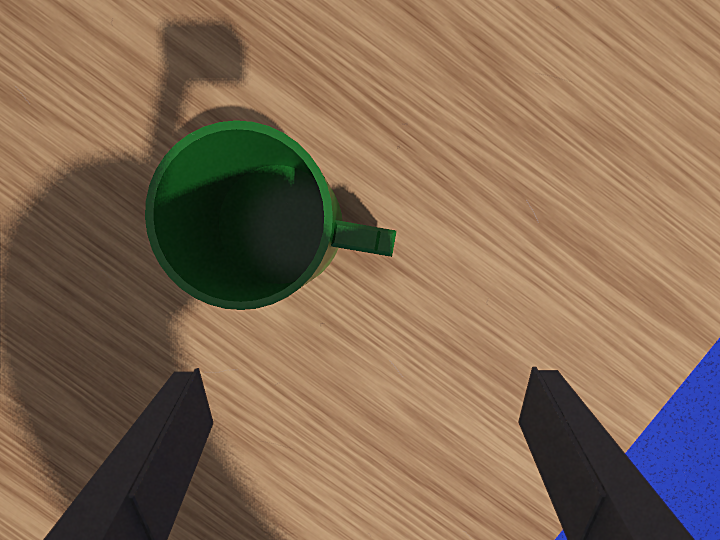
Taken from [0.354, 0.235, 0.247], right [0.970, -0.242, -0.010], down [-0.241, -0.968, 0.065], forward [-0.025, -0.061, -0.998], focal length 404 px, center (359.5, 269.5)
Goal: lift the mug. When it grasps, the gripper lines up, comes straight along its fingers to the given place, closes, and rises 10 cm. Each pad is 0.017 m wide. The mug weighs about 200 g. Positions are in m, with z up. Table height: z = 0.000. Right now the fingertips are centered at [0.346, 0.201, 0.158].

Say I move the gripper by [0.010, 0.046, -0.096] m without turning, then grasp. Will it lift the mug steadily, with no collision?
Yes.
